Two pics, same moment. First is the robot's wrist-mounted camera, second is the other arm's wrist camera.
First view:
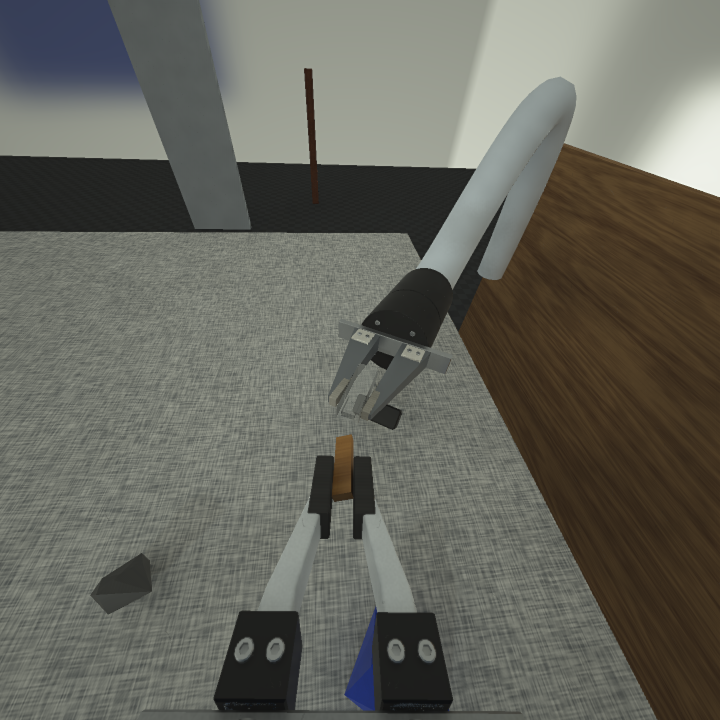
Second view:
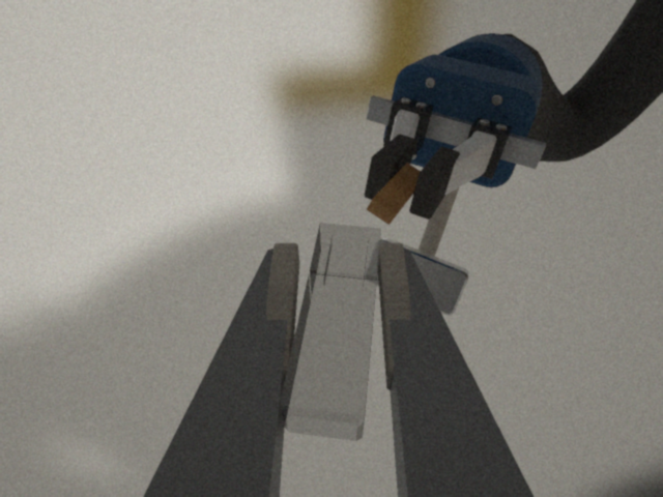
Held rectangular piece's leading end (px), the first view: [344, 438]
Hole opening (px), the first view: [347, 415]
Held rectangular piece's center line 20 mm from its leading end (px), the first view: [343, 465]
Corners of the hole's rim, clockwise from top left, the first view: [341, 411], [354, 415], [353, 419], [340, 415]
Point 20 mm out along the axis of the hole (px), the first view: [336, 438]
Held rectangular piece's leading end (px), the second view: [380, 212]
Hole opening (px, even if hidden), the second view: [350, 240]
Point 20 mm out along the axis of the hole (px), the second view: [357, 192]
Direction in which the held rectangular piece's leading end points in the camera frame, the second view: [-0.42, 0.46, -0.78]
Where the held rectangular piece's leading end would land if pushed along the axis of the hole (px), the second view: [374, 274]
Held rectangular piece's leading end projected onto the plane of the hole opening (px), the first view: [359, 406]
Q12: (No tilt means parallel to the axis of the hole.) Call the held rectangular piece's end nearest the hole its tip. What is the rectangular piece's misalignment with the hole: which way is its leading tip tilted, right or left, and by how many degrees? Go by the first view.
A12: Left, 14 degrees
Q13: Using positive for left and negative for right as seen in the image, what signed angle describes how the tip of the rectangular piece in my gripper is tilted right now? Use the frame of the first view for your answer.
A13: 14°
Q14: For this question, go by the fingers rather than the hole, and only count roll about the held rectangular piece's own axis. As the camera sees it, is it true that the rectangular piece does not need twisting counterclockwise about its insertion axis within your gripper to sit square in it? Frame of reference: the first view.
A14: Yes
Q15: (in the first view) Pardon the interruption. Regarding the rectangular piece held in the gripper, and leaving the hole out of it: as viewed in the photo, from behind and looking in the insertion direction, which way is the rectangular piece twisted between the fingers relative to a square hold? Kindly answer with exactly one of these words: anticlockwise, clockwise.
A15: anticlockwise
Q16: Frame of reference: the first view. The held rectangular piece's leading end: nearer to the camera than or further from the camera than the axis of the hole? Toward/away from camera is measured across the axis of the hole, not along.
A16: Nearer
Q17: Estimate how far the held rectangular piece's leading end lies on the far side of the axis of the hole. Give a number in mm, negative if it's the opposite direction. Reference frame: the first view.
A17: -14.8
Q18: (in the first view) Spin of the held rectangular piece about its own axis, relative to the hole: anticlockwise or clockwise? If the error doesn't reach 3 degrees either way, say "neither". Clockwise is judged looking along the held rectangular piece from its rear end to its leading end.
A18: Anticlockwise
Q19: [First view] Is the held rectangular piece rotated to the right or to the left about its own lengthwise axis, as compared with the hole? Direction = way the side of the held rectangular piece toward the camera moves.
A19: Left
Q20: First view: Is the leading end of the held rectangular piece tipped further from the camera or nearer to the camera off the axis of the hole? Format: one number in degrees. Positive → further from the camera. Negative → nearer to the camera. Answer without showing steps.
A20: 19
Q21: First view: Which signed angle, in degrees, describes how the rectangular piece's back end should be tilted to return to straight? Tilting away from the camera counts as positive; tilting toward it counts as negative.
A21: +19°
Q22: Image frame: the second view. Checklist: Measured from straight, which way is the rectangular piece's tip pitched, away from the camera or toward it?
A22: The tip is pitched 15° toward the camera.
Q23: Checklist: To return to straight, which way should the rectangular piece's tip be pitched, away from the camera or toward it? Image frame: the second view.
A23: The tip should be pitched 15° away from the camera.
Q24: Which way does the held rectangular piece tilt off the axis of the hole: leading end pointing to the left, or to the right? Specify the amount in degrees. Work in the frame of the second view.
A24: Left, 18 degrees
